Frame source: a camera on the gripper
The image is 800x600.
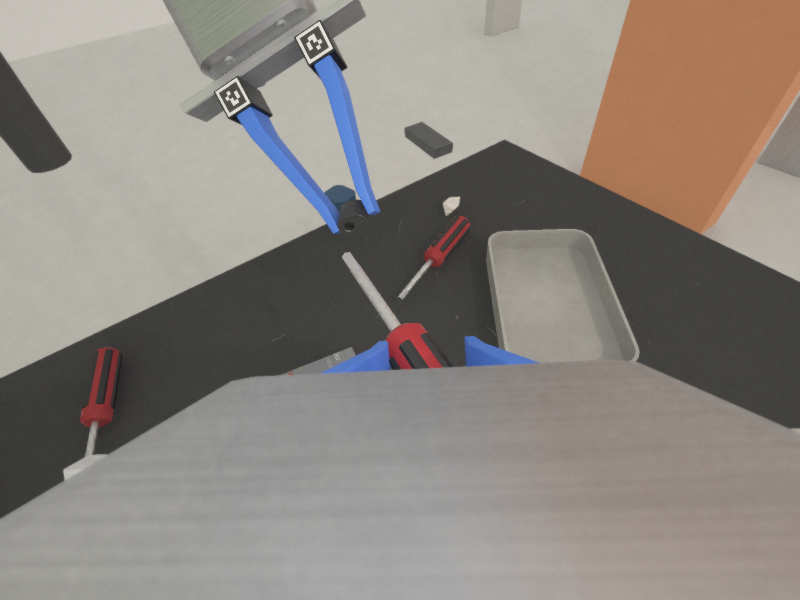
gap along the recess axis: 35.4 mm
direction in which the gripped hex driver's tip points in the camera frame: [-0.49, -0.66, 0.57]
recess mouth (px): (349, 227)
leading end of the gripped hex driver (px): (346, 255)

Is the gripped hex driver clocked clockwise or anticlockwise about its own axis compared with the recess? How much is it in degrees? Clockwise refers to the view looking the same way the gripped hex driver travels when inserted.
Hard to tell from this view: somewhere between 10.0° clockwise and 21.0° anticlockwise. A closer look or another angle would help.
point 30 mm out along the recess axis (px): (345, 260)

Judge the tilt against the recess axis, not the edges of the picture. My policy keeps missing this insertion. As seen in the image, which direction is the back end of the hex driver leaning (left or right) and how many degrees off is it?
Right, 28.3 degrees

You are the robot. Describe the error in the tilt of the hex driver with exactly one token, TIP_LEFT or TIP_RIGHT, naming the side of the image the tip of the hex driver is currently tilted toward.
TIP_LEFT
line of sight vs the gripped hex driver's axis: 46.1°
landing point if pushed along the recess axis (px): (351, 216)

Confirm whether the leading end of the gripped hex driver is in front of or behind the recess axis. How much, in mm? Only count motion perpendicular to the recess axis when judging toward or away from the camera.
7.5 mm in front
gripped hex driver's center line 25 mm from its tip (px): (368, 287)
